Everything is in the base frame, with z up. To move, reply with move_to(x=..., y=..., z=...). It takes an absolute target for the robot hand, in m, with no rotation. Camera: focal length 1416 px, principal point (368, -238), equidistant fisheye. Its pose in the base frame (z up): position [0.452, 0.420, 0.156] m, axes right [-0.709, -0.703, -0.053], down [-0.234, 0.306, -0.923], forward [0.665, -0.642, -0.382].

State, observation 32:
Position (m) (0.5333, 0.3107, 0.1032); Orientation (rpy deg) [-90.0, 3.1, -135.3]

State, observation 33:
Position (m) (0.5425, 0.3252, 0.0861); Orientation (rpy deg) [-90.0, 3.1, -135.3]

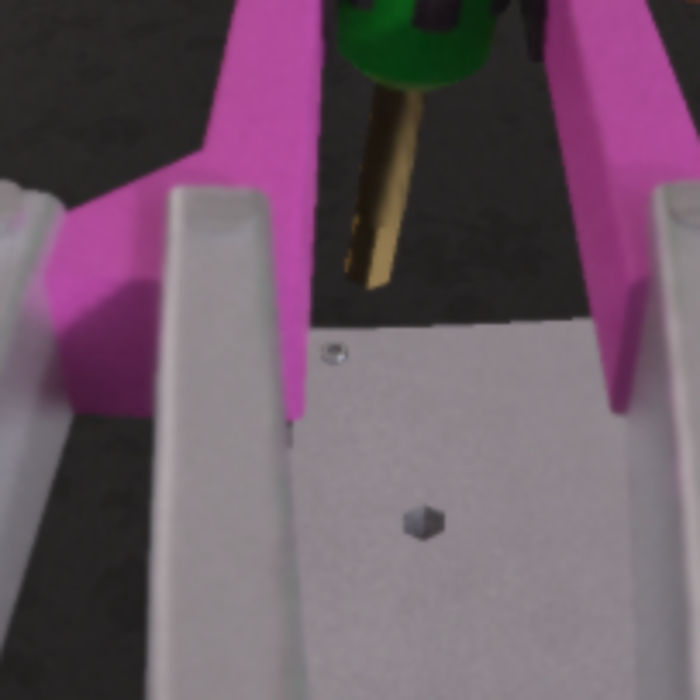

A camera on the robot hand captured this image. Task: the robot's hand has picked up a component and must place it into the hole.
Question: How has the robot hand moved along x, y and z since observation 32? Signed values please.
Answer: (0.0092, 0.0145, -0.0171)

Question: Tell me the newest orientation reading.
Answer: [-90.0, 3.1, -135.3]

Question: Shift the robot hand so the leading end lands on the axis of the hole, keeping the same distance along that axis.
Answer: move_to(x=0.5331, y=0.3272, z=0.0861)

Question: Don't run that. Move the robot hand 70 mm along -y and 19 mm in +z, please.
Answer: move_to(x=0.5425, y=0.2552, z=0.1051)
